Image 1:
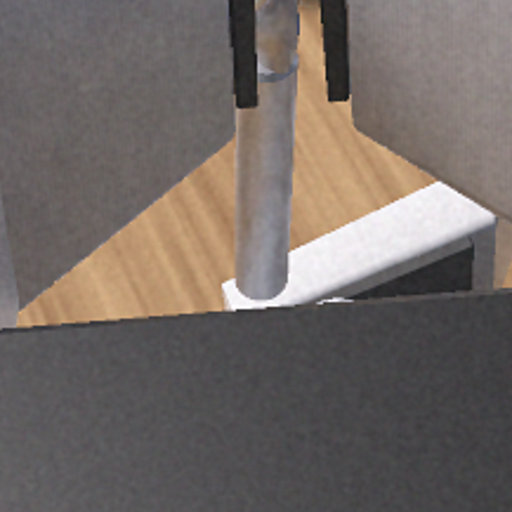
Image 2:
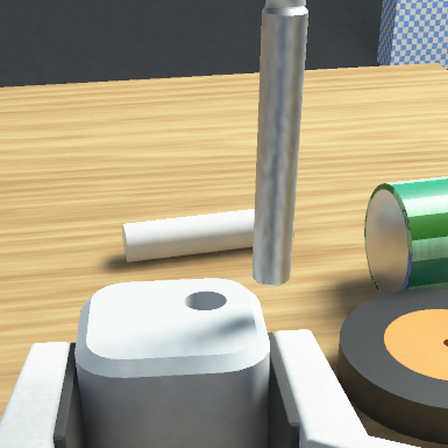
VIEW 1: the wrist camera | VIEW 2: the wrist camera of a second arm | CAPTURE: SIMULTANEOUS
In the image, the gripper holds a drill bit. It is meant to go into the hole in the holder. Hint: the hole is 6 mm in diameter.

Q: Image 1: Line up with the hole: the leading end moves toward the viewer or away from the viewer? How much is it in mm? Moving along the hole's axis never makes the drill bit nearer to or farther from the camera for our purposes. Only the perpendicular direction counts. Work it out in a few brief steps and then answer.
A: Image 1: leading end at (261, 279), hole at (246, 404)
Image 2: leading end at (270, 279), hole at (205, 300)
Let g be the gap along the axis, d the offset away from image 1's camera, and s the offset to the right in image 1
s ≈ 1.8 mm
In image 1 it looks 10.9 mm out along the axis: 0.44 g + 0.9 d - 0.01 s = 10.9
In image 2 it looks 2.6 mm out along the axis: 0.89 g - 0.12 d - 0.43 s = 2.6
Solving: g = 5.1 mm, d = 9.6 mm
Answer: 9.6 mm toward
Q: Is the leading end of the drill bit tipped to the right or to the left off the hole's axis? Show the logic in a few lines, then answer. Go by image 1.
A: Leading end at (261, 279)
30 mm back along its center line: (266, 79)
If it were straight, that would be at (255, 91)
The difference has a component of 11.3 px to the right
At about 12.1 px/mm, that's 11.3 / 12.1 = 0.9 mm
Its tail end leans asin(0.9 / 30) = 2° that way, so its leading end points to the left
Answer: Left
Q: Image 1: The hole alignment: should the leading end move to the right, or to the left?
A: Left
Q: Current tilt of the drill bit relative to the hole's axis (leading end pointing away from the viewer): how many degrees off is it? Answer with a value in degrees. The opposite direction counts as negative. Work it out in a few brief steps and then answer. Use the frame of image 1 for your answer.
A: Leading end at (261, 279)
30 mm back along its center line: (266, 79)
If it were straight, that would be at (255, 91)
The difference has a component of 11.0 px away from the viewer
At about 9.96 px/mm, that's 11.0 / 9.96 = 1.1 mm
Its tail end leans asin(1.1 / 30) = 2° that way, so its leading end points toward the viewer
Answer: -2
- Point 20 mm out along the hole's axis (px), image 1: (241, 293)
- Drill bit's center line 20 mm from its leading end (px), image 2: (279, 128)
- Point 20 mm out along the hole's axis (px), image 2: (201, 159)
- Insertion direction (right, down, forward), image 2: [0.02, 0.83, 0.56]
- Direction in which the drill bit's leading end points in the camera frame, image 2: [-0.01, 0.81, 0.59]
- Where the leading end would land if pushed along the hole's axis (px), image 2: (270, 313)
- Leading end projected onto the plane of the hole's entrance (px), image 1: (261, 307)
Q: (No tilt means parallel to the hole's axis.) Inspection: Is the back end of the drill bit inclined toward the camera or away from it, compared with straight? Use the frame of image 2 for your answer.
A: The back end is inclined 2° toward the camera.
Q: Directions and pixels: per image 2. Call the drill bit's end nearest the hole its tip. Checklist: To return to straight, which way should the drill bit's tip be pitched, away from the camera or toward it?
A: The tip should be pitched 2° toward the camera.
